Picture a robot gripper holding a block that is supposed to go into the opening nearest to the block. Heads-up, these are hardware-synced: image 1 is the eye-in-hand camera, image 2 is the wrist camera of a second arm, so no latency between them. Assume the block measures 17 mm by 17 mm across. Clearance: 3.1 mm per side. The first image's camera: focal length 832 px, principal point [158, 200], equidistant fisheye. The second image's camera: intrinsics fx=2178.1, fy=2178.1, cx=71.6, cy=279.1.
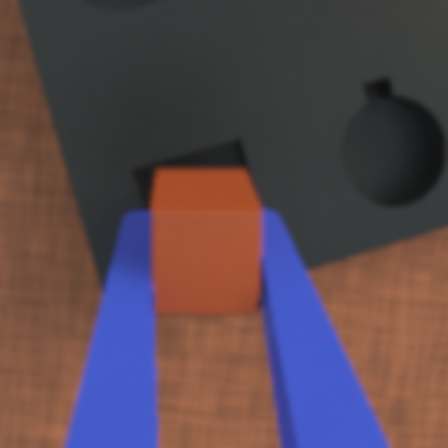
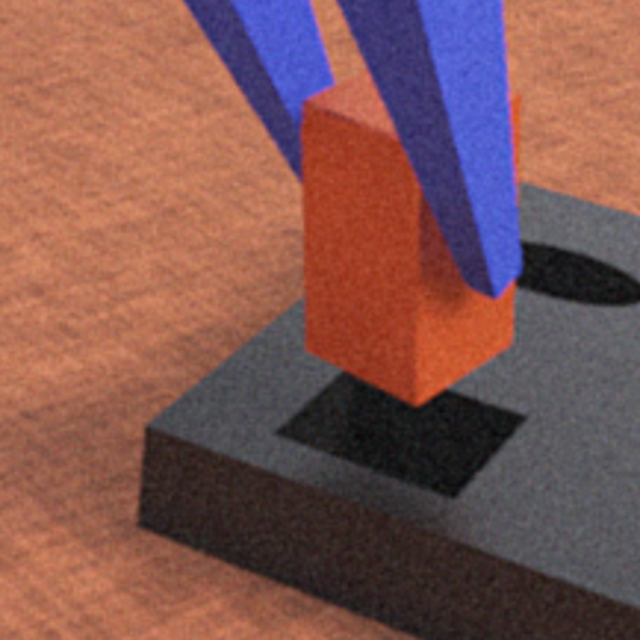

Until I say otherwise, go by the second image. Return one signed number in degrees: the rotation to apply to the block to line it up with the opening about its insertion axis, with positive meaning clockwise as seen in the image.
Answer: -16

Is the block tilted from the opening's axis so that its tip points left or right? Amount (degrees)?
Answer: Right, 7°

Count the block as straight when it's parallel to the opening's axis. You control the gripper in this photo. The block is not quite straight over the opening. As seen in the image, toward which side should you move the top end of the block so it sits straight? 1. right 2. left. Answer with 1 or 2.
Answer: 1

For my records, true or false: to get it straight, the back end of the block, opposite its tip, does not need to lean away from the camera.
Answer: False

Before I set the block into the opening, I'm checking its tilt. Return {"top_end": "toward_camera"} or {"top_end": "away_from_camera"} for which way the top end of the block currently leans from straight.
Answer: {"top_end": "toward_camera"}

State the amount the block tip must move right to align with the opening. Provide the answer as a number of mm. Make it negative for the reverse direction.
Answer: 0.7

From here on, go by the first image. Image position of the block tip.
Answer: [200, 212]

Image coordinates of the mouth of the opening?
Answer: [201, 208]

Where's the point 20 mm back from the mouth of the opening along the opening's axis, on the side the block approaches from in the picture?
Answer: [209, 217]

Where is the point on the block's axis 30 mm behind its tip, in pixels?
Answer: [205, 257]

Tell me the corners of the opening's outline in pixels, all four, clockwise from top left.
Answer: [131, 169], [240, 138], [270, 245], [163, 277]

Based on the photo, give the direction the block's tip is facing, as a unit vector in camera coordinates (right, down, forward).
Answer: [0.02, -0.22, 0.97]

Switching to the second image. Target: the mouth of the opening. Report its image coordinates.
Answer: [403, 425]

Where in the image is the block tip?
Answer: [408, 350]

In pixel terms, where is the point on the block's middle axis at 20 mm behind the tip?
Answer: [409, 202]

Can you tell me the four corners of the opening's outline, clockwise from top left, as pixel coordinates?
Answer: [272, 434], [356, 358], [530, 416], [454, 500]

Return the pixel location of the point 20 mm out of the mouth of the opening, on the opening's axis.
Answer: [425, 277]

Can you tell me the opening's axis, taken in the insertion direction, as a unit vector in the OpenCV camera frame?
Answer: [-0.06, 0.89, 0.46]

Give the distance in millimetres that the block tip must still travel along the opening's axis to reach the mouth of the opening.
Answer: 10.0 mm

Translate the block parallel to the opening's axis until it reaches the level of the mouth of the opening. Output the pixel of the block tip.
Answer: [397, 422]

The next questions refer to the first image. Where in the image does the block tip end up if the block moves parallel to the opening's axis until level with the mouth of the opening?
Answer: [197, 208]

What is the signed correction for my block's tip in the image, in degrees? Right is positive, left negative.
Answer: -2°
